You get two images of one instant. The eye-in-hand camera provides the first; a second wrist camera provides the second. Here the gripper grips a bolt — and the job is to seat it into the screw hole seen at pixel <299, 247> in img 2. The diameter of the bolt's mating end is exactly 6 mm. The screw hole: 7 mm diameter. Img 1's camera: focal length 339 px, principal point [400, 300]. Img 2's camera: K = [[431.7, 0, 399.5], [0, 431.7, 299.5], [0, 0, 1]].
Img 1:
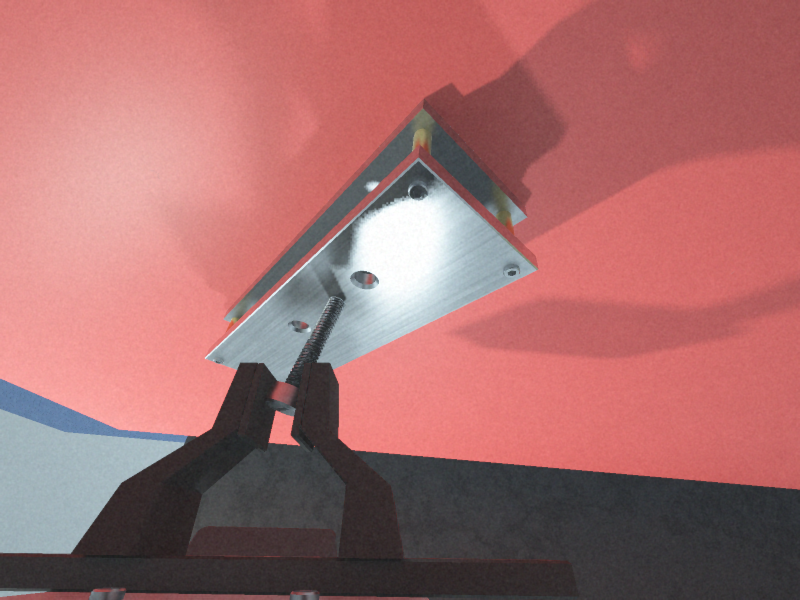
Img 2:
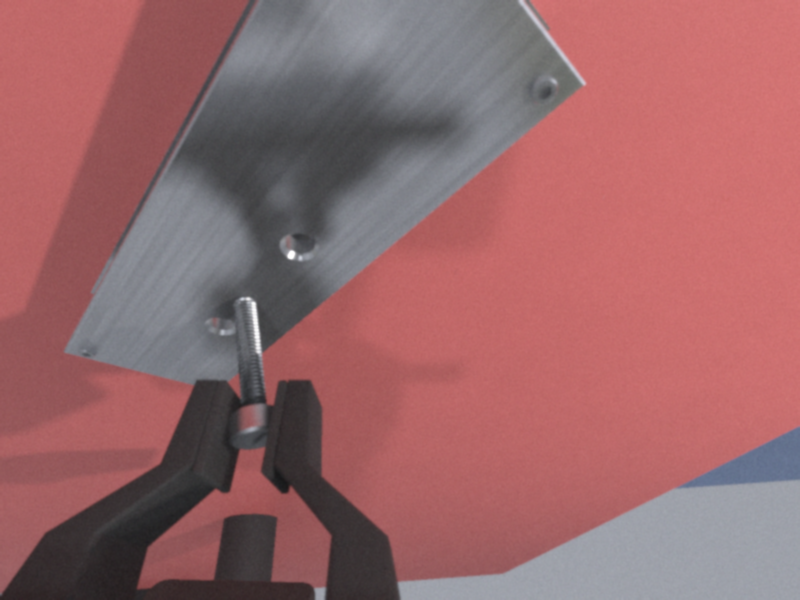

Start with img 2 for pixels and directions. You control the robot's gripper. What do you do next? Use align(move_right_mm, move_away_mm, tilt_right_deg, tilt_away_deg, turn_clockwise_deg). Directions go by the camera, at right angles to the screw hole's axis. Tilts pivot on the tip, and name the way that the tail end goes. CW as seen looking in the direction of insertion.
align(11.2, -25.2, -12, 5, 0)
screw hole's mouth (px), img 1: [299, 327]
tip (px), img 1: [337, 301]
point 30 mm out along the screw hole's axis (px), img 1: [277, 400]
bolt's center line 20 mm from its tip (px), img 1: [312, 350]
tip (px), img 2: [244, 304]
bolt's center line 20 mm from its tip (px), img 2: [250, 366]
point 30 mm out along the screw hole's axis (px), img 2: [288, 357]
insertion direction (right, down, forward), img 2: [-0.06, -0.80, 0.60]
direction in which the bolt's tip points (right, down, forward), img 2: [-0.28, -0.76, 0.58]
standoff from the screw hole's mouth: 0.7 mm
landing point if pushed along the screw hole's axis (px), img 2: [245, 301]
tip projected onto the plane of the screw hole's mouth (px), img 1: [338, 299]

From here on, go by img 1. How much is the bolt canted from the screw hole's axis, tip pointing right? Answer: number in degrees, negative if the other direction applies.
12

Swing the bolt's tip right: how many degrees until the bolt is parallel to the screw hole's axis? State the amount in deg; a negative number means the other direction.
-12
